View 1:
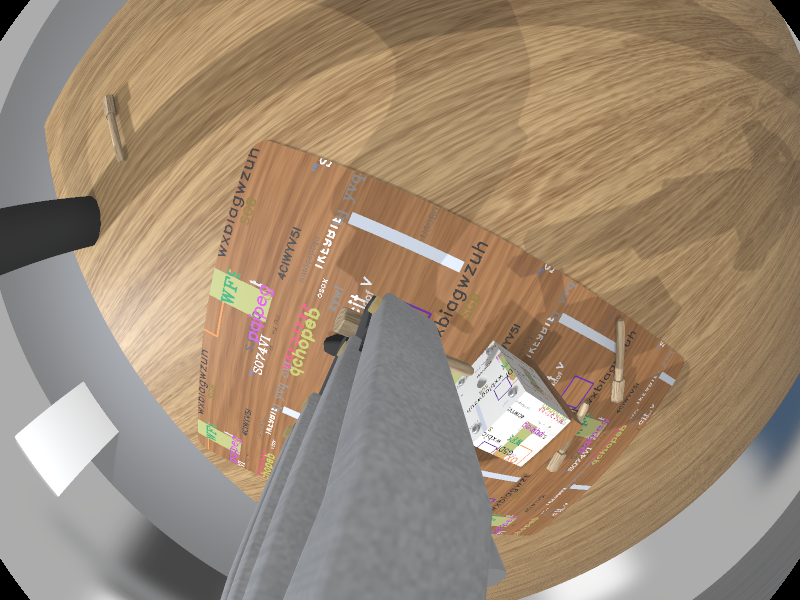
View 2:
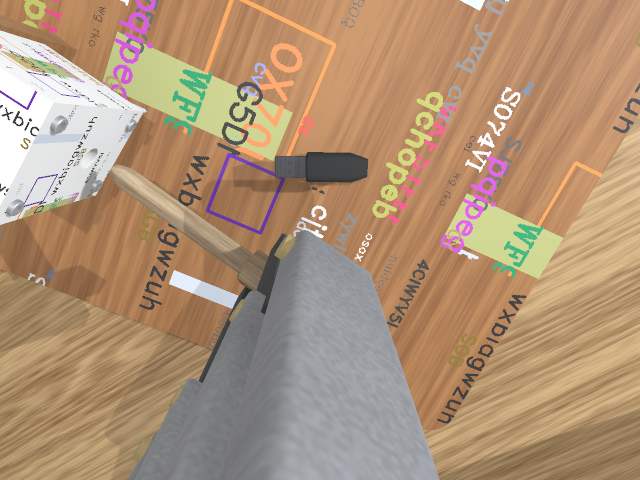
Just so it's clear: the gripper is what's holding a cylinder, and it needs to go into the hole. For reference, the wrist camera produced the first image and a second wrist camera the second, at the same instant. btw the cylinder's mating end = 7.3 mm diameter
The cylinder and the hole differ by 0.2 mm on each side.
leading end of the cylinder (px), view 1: [470, 371]
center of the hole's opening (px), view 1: [482, 381]
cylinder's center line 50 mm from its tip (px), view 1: [393, 341]
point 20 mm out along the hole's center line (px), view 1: [453, 363]
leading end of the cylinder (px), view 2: [115, 170]
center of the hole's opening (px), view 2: [89, 158]
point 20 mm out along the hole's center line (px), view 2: [146, 195]
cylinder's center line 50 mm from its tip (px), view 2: [238, 258]
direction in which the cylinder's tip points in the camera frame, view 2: [-0.82, -0.56, 0.14]
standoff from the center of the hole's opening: 7.1 mm
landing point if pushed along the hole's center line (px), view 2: [95, 157]
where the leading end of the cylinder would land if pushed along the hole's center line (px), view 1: [480, 377]
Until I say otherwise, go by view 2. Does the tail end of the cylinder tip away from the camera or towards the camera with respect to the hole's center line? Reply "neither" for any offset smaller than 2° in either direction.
towards
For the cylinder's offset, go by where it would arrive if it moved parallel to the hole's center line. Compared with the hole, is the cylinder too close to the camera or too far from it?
Too far
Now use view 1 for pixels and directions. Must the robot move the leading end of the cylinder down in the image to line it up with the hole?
yes
